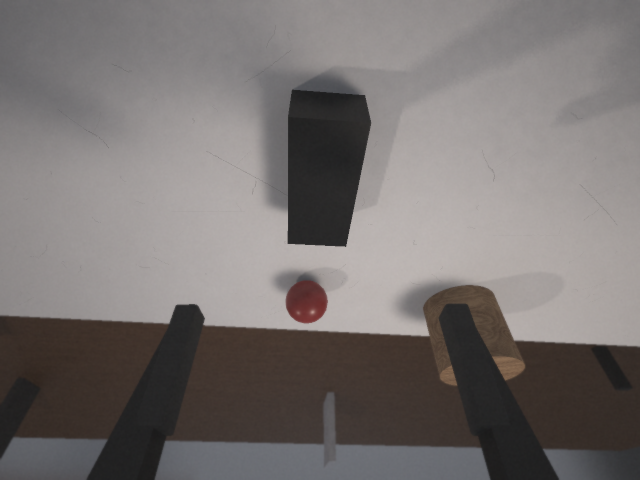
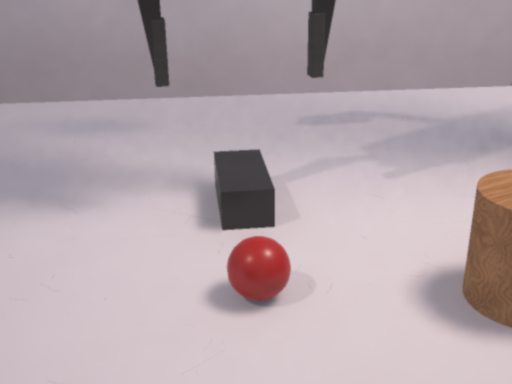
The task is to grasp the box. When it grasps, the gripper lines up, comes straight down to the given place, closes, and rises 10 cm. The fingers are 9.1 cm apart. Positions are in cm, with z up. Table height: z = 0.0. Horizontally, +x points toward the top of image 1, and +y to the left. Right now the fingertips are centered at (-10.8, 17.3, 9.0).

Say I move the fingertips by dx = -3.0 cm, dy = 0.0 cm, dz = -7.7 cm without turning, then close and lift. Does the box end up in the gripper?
Yes

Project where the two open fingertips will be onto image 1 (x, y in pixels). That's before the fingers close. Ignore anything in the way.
(246, 224) and (395, 224)

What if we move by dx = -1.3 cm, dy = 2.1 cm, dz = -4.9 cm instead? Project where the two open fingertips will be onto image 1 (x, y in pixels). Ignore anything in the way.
(192, 240) and (369, 240)

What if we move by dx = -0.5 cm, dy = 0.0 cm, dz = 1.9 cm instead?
(192, 367) and (451, 367)

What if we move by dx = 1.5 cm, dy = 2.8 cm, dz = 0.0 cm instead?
(109, 289) and (371, 288)

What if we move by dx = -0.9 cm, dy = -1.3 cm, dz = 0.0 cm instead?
(240, 323) and (467, 322)

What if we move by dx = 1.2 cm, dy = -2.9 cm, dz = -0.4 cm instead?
(275, 285) and (527, 284)

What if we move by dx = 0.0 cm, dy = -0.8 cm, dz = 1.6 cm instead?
(214, 353) and (477, 352)

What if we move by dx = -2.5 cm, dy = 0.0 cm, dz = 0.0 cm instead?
(217, 341) and (425, 340)
